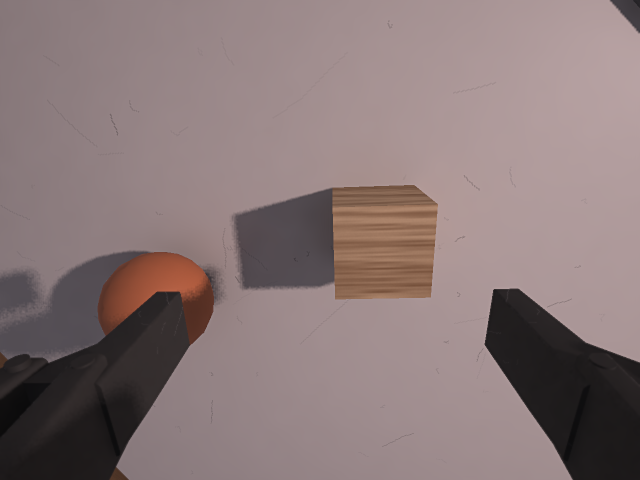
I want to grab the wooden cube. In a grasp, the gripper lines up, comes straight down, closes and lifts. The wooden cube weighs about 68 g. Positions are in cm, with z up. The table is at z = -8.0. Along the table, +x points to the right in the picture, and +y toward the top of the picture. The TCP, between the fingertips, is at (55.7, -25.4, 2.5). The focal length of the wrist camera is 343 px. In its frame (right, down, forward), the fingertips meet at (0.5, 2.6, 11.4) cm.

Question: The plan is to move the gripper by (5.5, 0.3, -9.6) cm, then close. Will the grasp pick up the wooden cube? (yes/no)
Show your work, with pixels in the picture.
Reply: Open fingertips: (341, 228) and (514, 225)
Their height above the table: 0.9 cm
Way in: a finger hits the wooden cube at (342, 272).
Answer: no
